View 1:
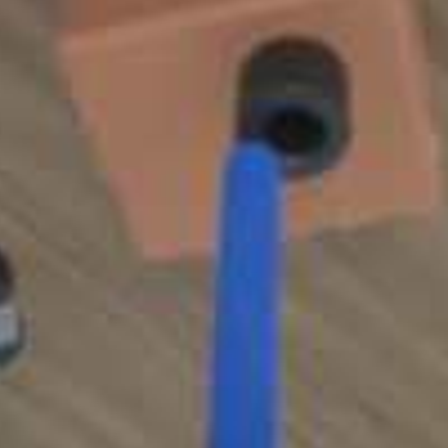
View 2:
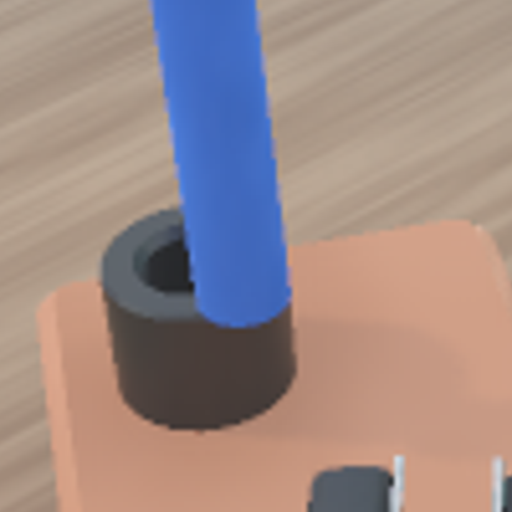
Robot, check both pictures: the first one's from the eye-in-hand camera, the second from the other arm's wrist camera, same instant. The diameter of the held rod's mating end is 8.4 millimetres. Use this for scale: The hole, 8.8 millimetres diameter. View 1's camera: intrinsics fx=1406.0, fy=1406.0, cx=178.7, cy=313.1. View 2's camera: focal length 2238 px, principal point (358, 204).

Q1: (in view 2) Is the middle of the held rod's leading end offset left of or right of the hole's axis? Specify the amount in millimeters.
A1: right, 4 mm

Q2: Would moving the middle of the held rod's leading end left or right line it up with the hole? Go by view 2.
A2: left

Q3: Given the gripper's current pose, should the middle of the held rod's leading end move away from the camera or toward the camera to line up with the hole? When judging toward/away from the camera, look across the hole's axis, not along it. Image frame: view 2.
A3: away
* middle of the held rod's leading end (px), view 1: (252, 166)
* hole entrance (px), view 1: (292, 136)
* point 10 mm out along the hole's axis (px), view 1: (292, 179)
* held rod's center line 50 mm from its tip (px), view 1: (242, 413)
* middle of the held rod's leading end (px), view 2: (243, 296)
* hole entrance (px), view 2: (191, 257)
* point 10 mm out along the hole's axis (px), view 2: (179, 168)
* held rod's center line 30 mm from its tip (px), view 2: (204, 6)
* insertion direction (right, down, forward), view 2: [0.06, 0.80, 0.60]
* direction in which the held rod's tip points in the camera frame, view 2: [0.08, 0.80, 0.59]
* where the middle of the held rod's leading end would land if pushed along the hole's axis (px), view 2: (244, 298)
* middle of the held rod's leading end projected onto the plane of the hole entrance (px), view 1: (252, 165)

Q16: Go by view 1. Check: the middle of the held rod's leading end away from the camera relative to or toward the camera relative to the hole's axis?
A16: away

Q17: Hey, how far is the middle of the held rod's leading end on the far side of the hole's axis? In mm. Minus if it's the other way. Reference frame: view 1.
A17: 6
